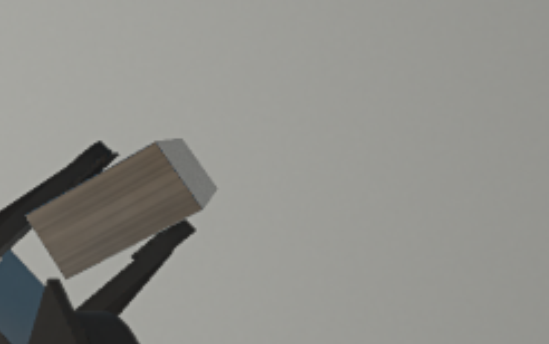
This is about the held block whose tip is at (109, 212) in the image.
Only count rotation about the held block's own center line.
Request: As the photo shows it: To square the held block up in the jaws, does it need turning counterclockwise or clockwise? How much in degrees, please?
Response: 13 degrees counterclockwise
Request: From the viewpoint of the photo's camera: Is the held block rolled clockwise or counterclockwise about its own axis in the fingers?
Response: clockwise
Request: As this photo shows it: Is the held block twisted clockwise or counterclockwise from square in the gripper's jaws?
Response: clockwise
